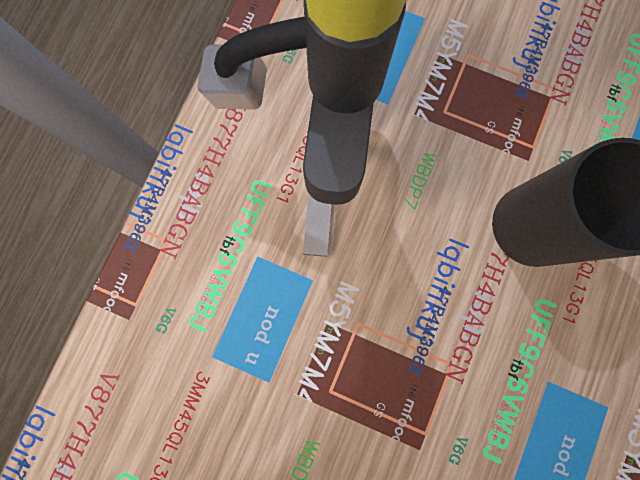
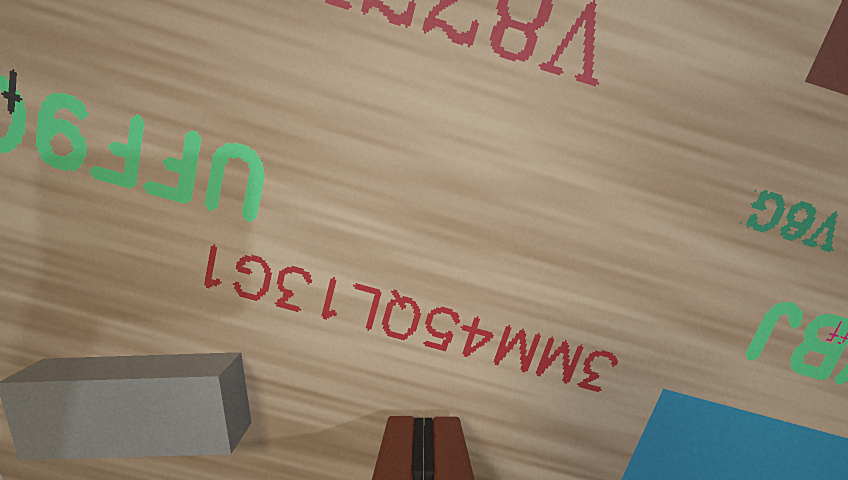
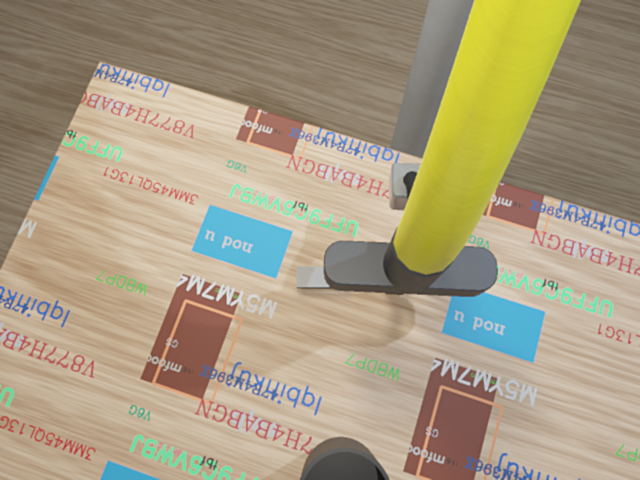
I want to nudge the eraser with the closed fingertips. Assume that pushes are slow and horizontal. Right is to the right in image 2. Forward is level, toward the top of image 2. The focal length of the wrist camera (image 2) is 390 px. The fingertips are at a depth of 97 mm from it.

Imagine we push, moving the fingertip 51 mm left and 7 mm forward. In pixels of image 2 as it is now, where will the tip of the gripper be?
(216, 409)

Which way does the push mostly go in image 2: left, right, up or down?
left

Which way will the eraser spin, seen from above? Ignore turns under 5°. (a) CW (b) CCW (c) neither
c
